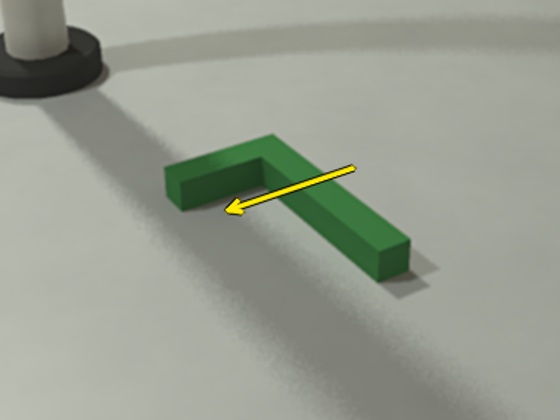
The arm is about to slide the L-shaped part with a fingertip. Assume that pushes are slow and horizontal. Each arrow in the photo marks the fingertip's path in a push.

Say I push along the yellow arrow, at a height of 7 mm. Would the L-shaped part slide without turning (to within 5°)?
No.
